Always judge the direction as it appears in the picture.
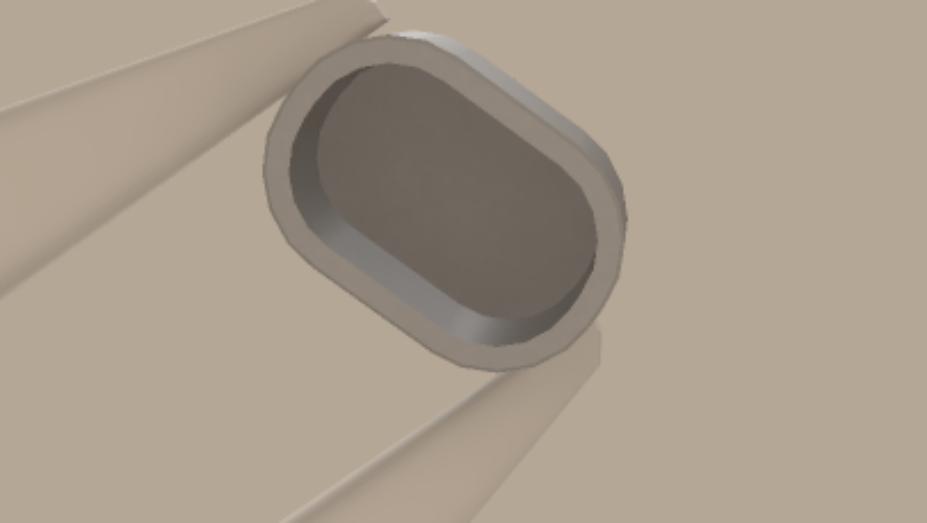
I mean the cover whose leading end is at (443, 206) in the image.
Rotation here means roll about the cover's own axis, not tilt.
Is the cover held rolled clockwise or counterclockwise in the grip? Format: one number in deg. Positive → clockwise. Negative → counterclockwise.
-20

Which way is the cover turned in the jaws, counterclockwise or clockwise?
counterclockwise

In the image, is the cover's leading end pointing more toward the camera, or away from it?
toward
